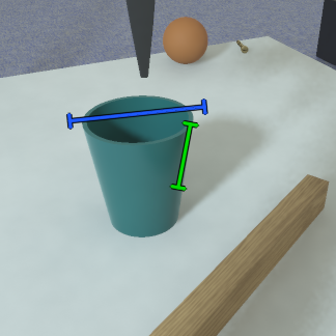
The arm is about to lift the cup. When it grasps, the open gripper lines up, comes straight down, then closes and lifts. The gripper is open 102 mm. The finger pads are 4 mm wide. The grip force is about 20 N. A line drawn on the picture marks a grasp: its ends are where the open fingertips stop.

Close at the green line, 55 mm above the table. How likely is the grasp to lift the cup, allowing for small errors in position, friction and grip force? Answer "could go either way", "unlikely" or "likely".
unlikely
